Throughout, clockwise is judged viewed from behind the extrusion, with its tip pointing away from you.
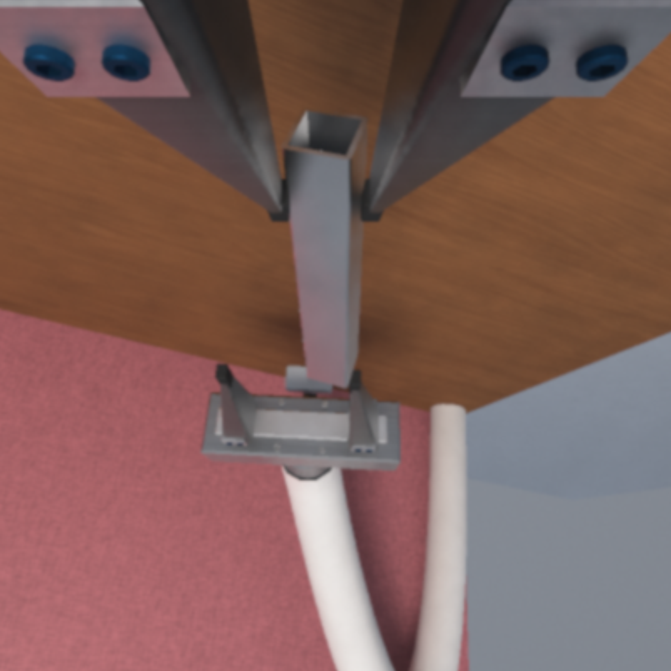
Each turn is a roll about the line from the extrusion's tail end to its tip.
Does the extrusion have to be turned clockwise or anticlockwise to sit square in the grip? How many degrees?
Anticlockwise, 17.5°

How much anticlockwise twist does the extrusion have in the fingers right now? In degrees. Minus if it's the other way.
-17.5
